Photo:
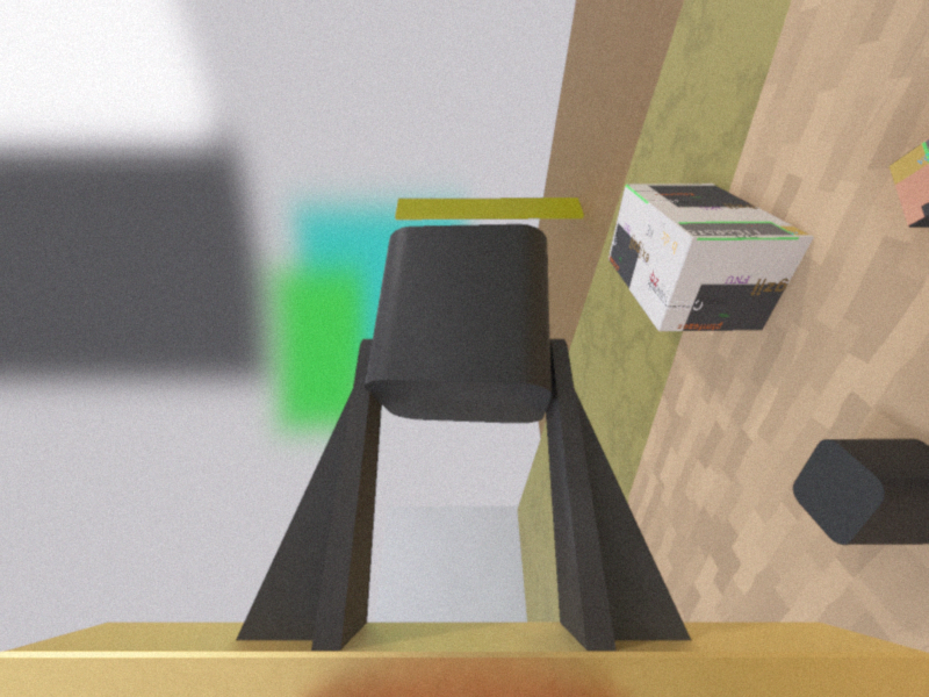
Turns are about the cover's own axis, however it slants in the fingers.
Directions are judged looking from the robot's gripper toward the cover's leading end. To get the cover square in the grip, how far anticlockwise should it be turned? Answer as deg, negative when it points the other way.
-6

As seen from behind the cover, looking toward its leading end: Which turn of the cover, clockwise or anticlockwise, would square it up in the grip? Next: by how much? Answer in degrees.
Clockwise, 6 degrees
